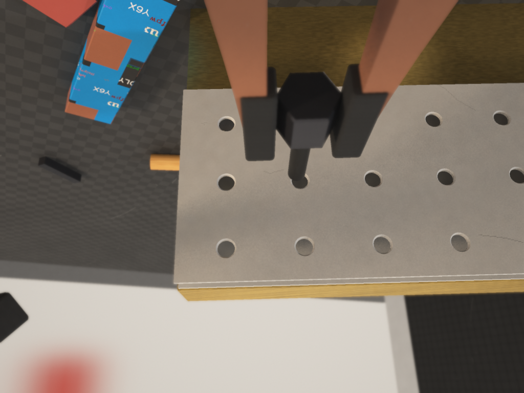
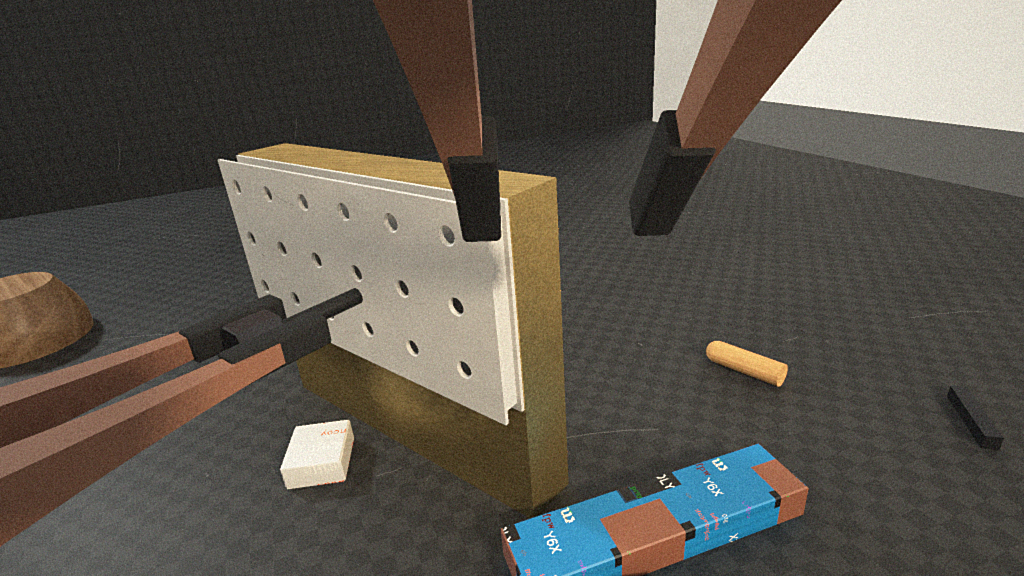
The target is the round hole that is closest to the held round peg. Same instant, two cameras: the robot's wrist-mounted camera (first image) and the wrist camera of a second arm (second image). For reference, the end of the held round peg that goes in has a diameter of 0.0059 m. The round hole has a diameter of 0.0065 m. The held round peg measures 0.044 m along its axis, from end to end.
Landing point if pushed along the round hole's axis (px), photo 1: (291, 198)
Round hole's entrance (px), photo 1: (300, 180)
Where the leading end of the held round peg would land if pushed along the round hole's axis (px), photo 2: (405, 273)
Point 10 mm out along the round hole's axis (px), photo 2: (381, 298)
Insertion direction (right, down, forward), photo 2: [0.63, -0.37, 0.68]
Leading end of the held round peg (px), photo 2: (357, 295)
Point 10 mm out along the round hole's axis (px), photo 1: (302, 169)
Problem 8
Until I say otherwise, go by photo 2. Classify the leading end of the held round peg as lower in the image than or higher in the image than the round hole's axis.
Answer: Higher
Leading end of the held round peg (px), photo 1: (296, 173)
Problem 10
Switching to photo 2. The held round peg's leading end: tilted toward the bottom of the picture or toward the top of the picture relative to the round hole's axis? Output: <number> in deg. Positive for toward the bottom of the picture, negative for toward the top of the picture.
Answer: 0
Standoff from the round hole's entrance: 22.2 mm
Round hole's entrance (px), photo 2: (402, 288)
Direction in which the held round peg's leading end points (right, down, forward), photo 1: [0.01, 0.37, 0.93]
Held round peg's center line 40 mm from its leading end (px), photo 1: (307, 105)
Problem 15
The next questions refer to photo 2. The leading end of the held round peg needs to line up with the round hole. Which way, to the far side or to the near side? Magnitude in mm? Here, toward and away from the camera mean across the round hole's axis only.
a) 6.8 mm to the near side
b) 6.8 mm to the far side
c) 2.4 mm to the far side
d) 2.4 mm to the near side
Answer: b
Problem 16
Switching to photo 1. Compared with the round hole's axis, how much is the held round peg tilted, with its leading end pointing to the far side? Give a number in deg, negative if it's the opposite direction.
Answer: 1
